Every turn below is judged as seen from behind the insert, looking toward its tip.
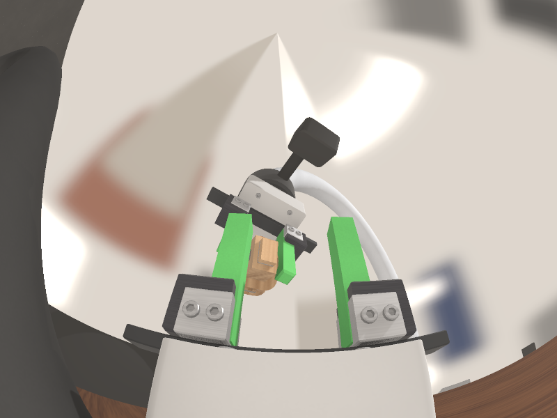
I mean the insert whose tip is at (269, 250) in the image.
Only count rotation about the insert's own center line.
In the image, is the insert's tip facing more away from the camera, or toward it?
Toward
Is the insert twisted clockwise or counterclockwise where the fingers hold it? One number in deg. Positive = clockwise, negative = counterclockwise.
12
